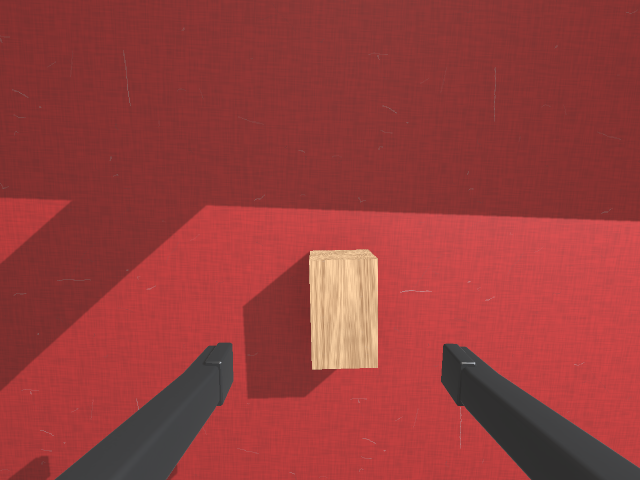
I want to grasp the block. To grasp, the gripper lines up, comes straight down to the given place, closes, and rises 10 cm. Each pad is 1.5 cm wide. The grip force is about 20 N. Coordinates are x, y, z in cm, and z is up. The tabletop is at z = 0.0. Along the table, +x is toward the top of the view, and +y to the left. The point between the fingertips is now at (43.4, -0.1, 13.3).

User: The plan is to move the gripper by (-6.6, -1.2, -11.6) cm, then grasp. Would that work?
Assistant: No
